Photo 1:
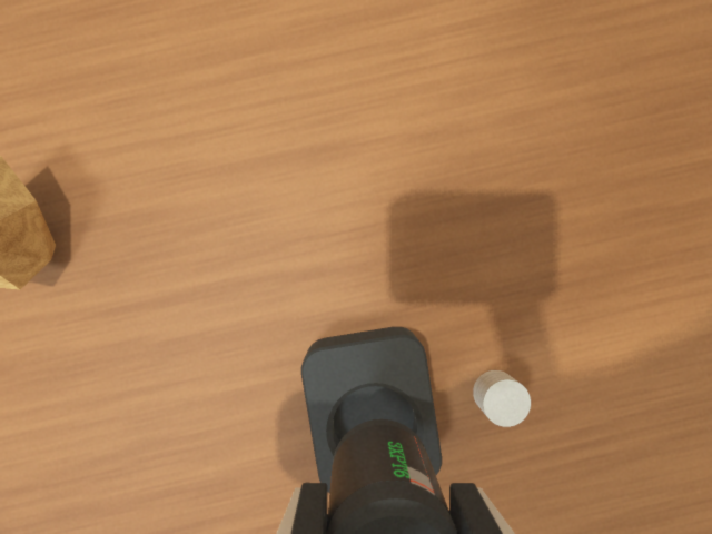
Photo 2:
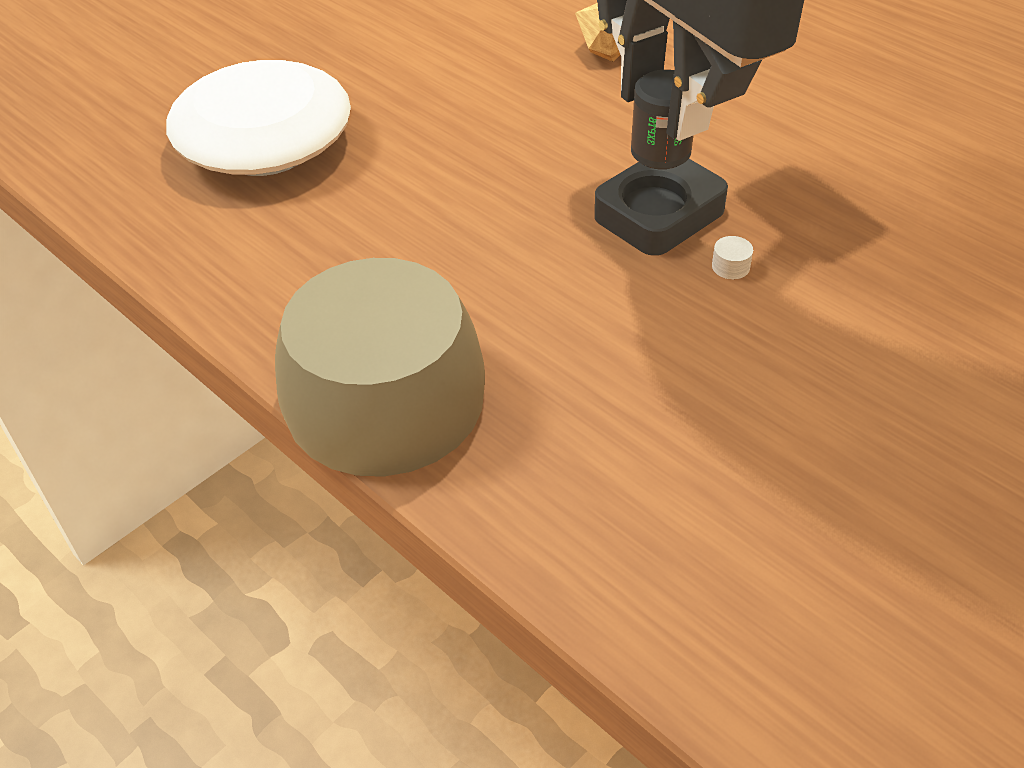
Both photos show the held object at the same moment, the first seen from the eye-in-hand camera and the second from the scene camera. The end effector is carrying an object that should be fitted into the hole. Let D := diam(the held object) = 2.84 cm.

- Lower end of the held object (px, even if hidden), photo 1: (380, 462)
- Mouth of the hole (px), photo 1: (375, 431)
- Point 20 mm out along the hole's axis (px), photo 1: (379, 463)
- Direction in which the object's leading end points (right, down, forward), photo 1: [-0.01, -0.04, 1.00]
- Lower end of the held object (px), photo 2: (660, 153)
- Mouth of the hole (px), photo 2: (654, 192)
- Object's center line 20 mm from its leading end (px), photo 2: (664, 117)
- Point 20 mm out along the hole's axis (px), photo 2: (657, 158)
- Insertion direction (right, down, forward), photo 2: [0.02, 0.67, 0.74]
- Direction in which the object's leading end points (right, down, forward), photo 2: [0.02, 0.67, 0.74]
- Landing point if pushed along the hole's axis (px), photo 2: (657, 190)
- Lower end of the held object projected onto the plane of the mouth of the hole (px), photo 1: (375, 426)
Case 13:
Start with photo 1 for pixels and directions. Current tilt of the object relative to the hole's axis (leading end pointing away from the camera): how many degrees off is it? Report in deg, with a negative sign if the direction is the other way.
0
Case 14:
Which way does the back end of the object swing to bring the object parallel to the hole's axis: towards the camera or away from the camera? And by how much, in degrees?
0°
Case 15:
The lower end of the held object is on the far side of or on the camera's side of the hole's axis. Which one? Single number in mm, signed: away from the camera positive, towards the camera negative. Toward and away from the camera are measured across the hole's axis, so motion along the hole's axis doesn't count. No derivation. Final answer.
-1.6
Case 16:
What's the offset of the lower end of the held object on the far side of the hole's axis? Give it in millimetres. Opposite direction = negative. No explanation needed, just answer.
-1.6
